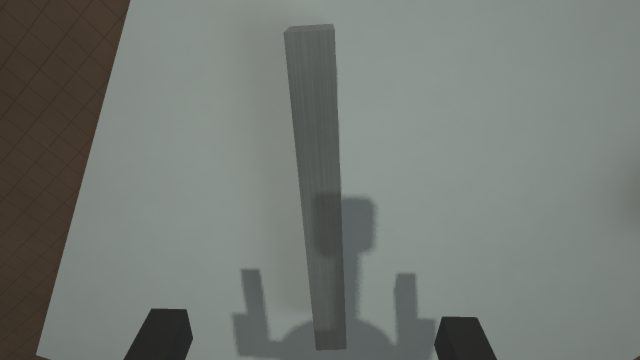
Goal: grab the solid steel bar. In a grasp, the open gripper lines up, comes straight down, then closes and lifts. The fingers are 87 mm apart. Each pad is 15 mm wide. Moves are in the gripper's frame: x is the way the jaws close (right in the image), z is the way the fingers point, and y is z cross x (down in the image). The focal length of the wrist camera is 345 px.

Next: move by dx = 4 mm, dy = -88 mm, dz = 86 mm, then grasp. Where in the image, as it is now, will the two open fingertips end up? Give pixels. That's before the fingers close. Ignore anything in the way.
(234, 29) and (427, 35)

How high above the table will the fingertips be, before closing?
13 mm

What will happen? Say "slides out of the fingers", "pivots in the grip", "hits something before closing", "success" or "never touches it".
pivots in the grip

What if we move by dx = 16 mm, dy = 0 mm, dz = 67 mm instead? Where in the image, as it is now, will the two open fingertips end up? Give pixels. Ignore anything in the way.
(264, 217) and (430, 221)

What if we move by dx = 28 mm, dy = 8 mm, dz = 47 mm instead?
(283, 254) and (463, 259)

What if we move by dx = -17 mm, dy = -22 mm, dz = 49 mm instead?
(181, 196) and (376, 201)
